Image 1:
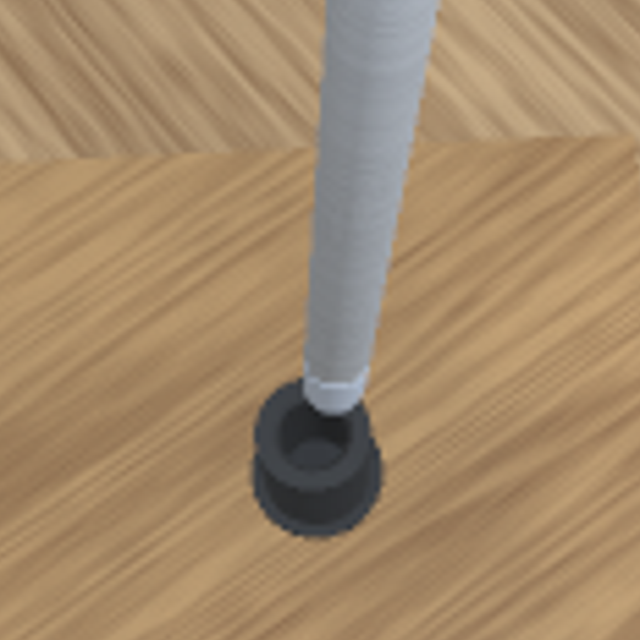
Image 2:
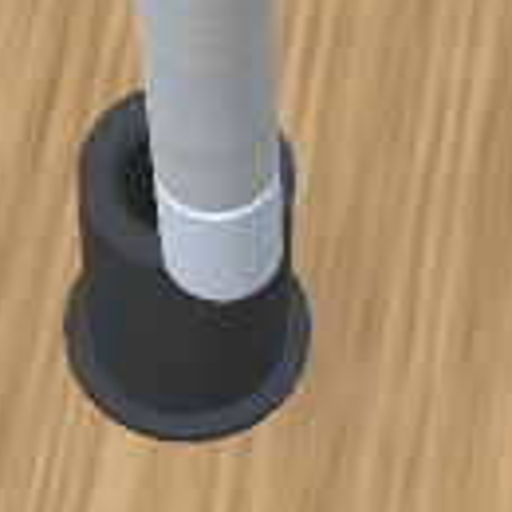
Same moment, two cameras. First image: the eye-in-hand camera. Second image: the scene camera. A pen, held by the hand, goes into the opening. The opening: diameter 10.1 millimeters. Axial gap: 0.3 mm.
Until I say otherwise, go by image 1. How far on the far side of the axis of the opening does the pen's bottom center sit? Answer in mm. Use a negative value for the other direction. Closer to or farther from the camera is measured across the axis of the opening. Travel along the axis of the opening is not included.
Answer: 7

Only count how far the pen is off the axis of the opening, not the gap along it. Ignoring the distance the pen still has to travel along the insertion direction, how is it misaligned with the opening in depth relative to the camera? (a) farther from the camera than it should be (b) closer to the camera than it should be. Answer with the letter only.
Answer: a

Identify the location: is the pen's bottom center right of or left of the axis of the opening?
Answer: Right

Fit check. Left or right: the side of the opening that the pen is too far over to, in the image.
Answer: Right

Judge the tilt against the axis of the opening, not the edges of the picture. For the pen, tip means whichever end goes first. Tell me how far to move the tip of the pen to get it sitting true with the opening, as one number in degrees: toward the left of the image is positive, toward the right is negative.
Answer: -3°

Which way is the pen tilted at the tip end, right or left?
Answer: Left

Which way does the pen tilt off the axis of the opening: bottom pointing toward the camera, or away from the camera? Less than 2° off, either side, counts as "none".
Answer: none

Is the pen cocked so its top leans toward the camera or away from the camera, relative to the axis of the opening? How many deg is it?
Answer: 0°

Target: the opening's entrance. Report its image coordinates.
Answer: [312, 432]

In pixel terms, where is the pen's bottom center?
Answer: [333, 384]

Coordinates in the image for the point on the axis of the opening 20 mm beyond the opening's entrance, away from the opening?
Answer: [308, 395]

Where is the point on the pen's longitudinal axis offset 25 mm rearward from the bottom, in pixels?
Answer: [340, 332]

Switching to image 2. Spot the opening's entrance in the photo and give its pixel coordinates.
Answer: [185, 173]

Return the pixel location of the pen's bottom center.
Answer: [223, 252]

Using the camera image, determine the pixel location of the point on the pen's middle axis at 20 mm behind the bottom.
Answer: [213, 121]

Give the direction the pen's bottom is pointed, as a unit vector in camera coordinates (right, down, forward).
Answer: [0.01, 0.38, 0.92]

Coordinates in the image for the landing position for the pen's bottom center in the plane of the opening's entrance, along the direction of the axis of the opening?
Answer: [223, 254]

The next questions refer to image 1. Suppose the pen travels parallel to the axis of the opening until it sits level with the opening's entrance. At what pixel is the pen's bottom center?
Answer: [333, 385]

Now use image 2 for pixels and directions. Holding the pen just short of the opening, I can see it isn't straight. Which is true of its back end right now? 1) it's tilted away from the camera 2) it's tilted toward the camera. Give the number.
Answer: 2

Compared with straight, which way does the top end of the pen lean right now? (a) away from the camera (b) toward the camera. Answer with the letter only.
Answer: b

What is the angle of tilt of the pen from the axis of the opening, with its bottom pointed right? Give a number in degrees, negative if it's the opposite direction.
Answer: 2
